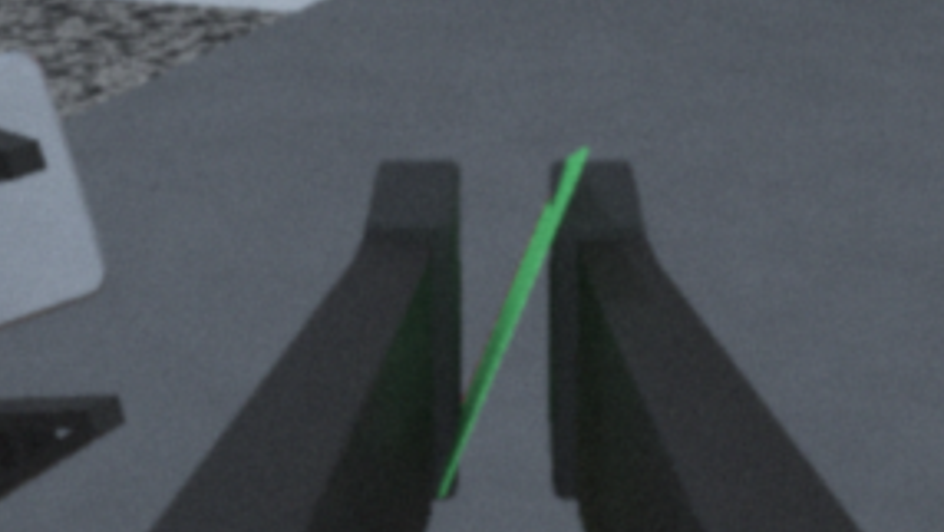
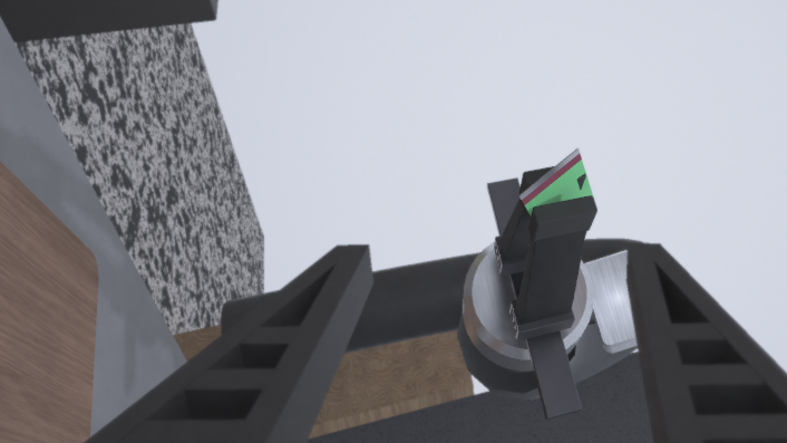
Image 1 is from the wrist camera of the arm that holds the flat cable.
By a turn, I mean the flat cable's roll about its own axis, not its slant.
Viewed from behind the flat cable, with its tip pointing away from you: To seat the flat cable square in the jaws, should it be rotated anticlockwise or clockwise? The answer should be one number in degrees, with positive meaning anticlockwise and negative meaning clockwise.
+23
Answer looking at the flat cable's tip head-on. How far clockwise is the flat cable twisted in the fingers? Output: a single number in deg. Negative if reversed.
-23
